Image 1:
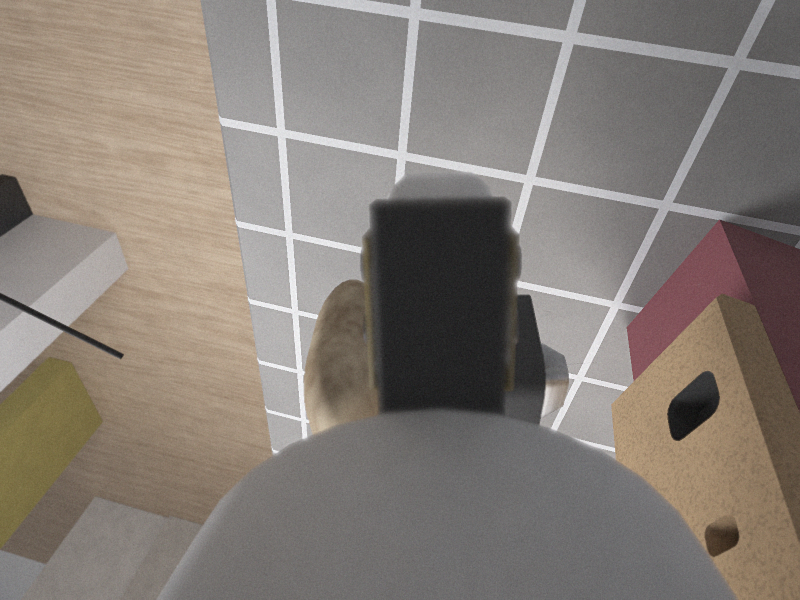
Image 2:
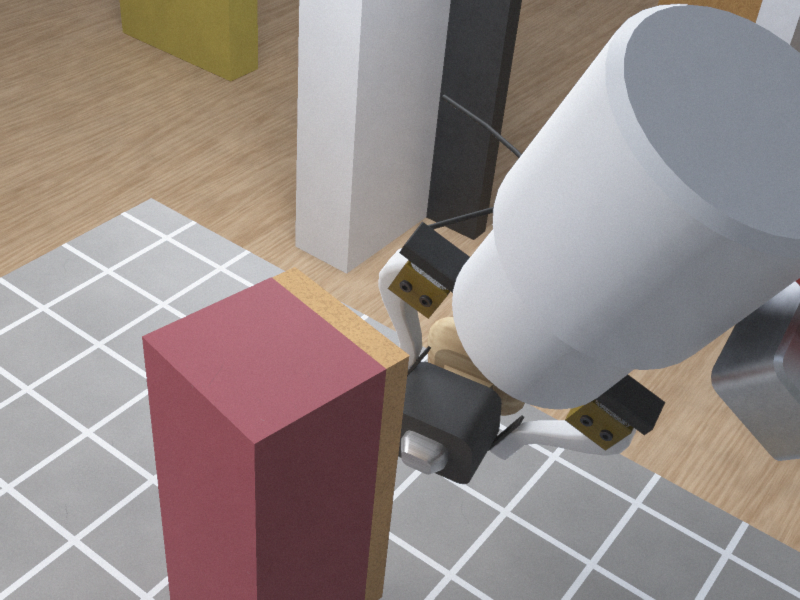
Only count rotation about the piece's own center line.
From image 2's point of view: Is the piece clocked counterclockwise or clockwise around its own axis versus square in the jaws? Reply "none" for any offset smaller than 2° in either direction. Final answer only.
Counterclockwise
